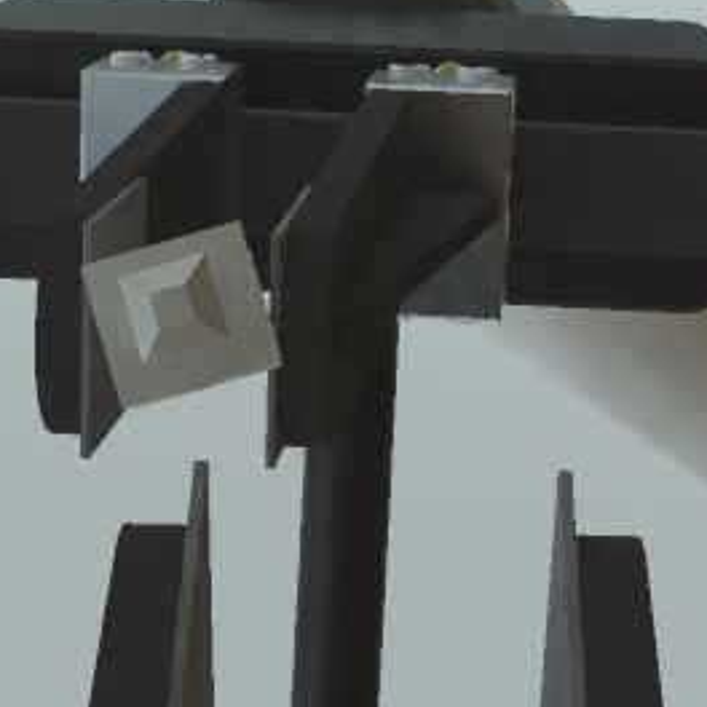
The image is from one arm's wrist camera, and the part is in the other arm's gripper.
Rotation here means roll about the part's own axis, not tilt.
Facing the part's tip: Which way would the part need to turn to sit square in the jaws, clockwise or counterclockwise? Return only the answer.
clockwise
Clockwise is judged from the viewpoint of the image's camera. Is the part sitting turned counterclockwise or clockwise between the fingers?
counterclockwise
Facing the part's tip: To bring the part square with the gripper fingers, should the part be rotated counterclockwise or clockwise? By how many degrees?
clockwise, 19.3 degrees
